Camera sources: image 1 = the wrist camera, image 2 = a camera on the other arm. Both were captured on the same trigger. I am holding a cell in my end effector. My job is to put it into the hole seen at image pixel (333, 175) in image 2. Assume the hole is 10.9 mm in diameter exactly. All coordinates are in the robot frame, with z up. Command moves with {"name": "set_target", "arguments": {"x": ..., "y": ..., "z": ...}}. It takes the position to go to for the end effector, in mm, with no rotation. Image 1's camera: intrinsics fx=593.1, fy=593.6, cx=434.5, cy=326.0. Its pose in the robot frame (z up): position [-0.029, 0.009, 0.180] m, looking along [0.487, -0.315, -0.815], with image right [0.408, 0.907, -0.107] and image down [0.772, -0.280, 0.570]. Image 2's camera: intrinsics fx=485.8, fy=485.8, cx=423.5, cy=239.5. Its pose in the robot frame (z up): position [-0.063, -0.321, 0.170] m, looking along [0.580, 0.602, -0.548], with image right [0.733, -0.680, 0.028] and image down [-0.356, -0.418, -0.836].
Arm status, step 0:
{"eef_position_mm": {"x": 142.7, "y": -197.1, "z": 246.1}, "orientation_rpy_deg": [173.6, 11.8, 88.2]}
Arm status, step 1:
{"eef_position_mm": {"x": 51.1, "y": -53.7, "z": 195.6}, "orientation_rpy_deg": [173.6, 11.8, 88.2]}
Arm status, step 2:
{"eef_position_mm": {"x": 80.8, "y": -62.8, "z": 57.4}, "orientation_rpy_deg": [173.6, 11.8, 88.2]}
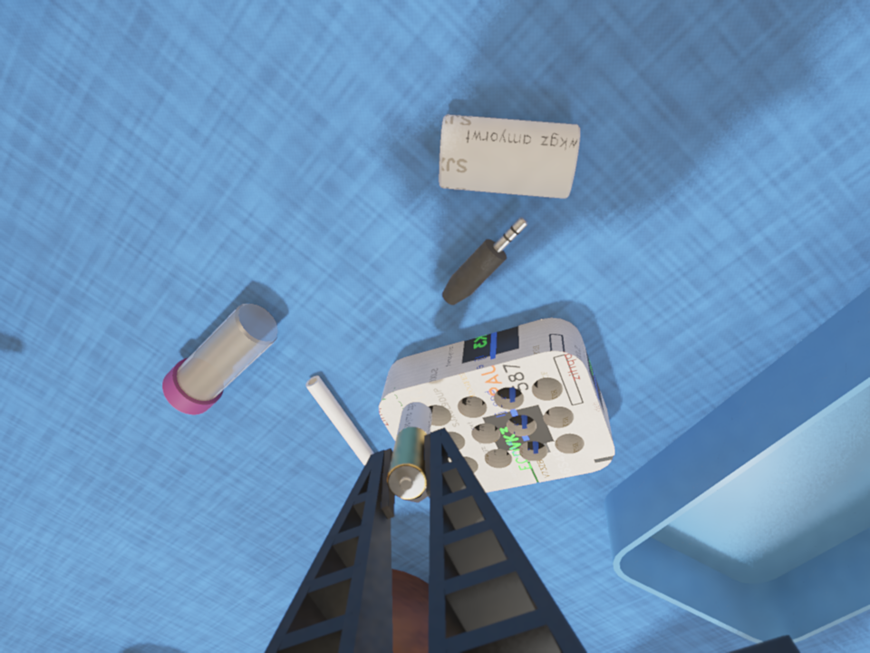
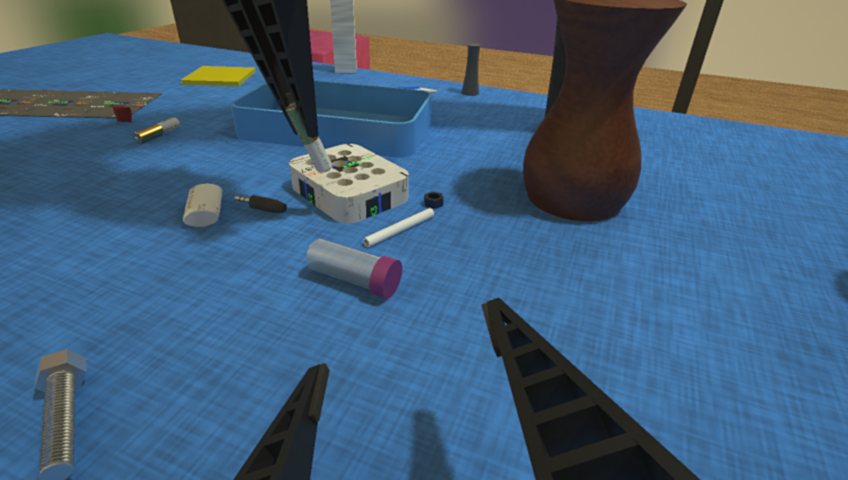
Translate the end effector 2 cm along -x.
{"name": "set_target", "arguments": {"x": 60.8, "y": -62.8, "z": 57.4}}
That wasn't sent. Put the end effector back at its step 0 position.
{"name": "set_target", "arguments": {"x": 142.7, "y": -197.1, "z": 246.1}}
